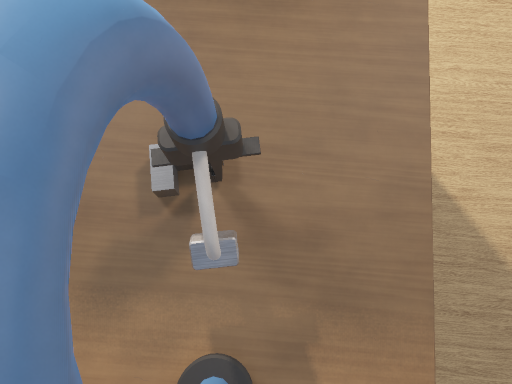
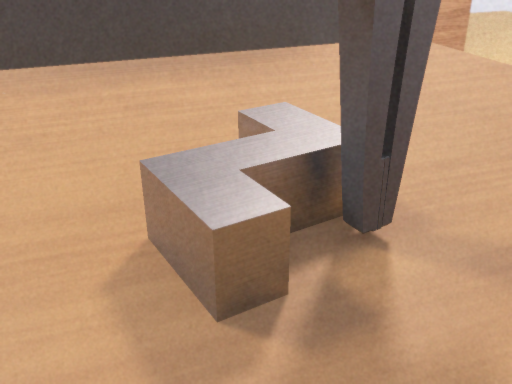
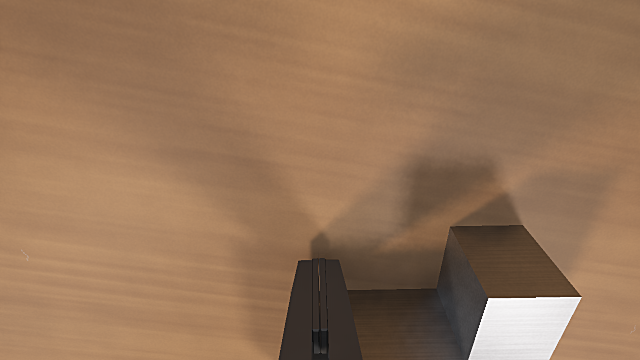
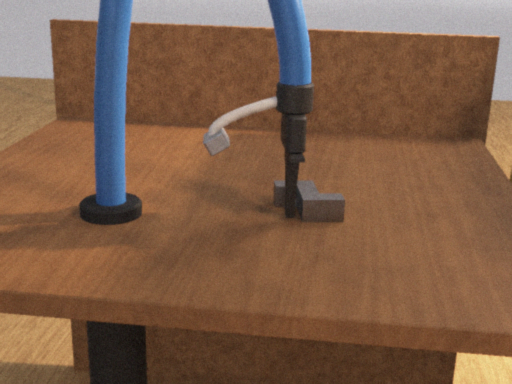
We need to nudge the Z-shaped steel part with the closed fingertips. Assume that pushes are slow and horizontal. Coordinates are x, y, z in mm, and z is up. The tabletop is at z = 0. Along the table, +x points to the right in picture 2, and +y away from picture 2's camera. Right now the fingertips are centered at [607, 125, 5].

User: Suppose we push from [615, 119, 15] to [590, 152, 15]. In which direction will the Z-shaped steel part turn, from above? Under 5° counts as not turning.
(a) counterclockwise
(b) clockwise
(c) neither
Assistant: a
